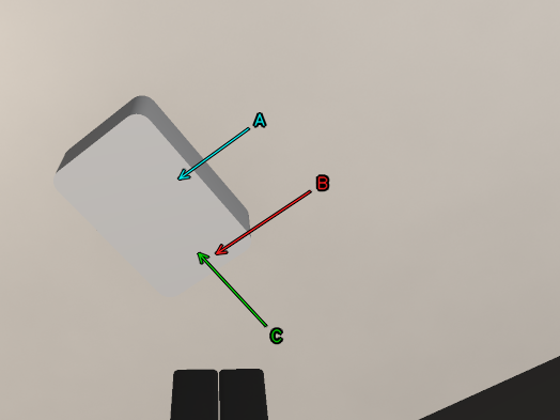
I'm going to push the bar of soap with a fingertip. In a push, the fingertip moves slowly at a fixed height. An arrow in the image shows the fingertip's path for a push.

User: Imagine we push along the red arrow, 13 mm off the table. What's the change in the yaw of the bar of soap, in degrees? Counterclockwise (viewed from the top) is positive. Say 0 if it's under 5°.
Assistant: -27
